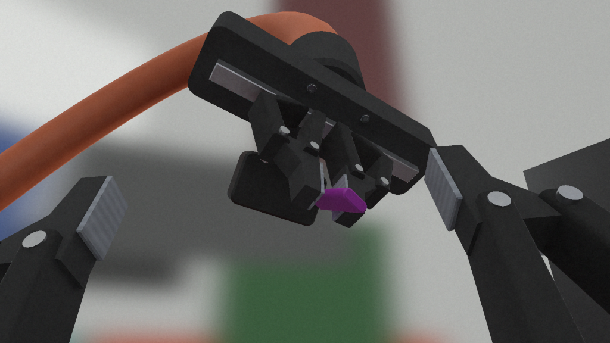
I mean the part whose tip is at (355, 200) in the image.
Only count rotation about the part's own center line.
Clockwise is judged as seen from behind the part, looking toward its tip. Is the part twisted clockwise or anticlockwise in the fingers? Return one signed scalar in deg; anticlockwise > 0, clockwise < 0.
19

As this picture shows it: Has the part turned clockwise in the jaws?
Yes

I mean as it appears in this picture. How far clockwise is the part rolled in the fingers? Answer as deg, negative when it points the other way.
19
